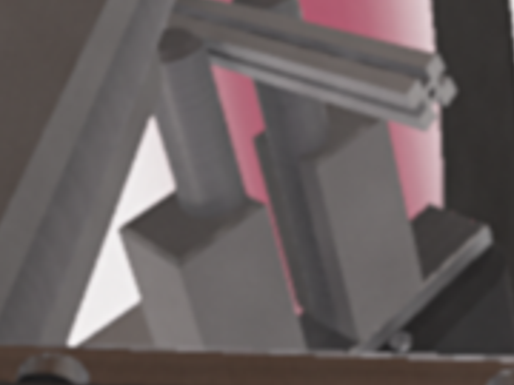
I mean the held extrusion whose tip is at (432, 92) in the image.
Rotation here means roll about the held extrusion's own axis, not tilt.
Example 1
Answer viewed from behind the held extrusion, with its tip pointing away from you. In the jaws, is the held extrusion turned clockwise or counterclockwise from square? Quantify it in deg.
clockwise, 18°
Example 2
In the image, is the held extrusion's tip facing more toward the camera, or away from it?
toward
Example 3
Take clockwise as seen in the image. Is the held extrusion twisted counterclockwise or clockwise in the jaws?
counterclockwise
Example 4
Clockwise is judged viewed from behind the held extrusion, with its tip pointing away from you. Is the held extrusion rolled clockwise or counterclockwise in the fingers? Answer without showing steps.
clockwise
